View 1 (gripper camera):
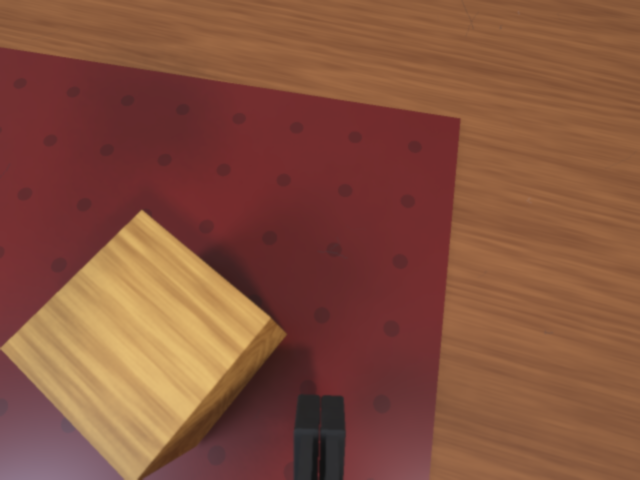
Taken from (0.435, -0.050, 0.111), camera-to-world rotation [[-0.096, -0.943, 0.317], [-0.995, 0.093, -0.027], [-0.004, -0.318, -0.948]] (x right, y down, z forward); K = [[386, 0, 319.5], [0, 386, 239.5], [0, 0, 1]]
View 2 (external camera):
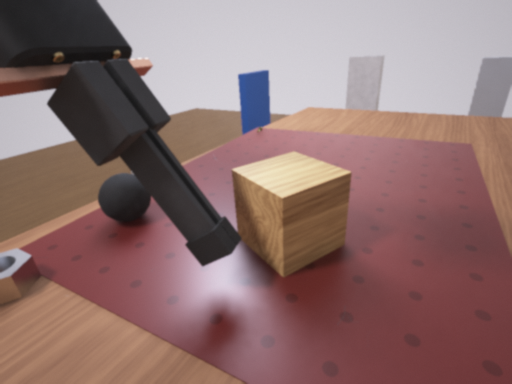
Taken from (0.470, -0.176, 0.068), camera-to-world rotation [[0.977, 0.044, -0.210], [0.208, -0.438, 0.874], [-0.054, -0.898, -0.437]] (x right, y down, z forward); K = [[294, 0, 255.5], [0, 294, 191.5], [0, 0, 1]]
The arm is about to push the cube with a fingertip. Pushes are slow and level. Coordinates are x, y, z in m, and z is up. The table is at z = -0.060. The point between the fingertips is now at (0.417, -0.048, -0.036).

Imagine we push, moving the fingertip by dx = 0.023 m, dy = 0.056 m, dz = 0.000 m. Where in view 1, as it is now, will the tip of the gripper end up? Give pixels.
(159, 370)

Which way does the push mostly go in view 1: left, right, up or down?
left

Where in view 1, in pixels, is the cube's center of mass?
(171, 339)

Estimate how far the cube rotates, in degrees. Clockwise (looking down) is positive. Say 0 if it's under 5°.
15
